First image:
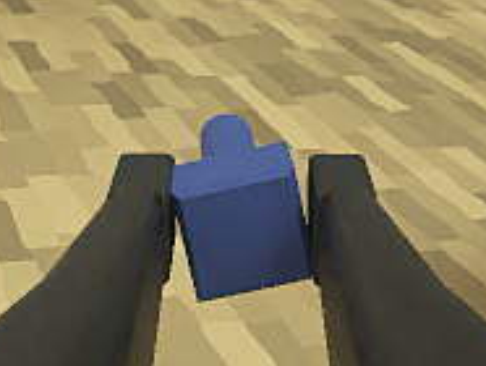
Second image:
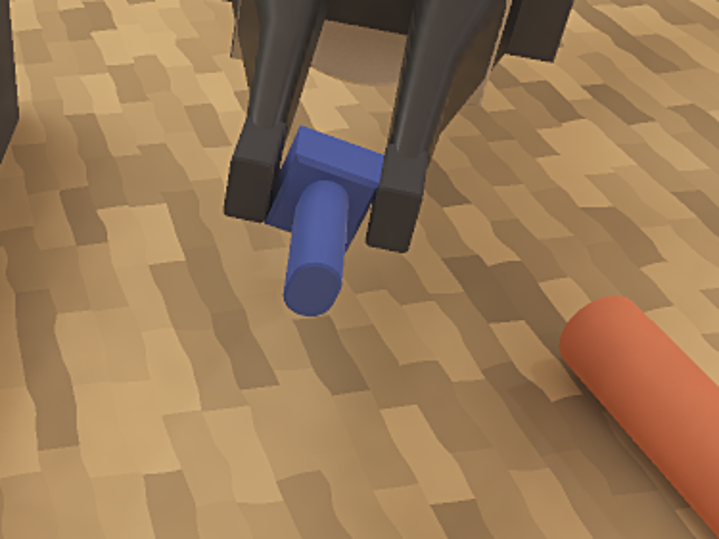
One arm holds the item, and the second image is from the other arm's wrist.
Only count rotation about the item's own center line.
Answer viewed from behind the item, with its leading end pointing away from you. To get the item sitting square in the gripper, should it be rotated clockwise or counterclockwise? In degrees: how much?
12° clockwise

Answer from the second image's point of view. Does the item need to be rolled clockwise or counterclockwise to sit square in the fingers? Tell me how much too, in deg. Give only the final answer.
12° counterclockwise
